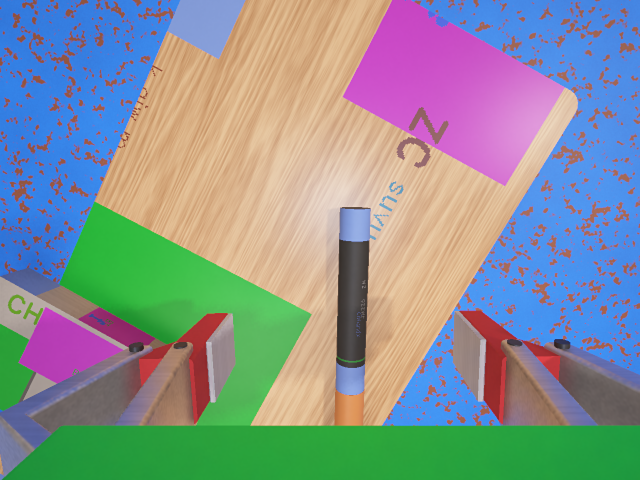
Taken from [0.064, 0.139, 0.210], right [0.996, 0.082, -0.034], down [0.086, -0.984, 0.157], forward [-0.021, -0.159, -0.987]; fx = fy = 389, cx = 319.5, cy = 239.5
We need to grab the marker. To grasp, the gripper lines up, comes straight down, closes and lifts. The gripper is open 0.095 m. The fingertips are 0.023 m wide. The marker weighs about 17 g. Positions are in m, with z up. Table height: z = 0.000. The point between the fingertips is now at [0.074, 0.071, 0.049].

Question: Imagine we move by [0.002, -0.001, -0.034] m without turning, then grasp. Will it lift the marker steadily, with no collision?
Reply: No
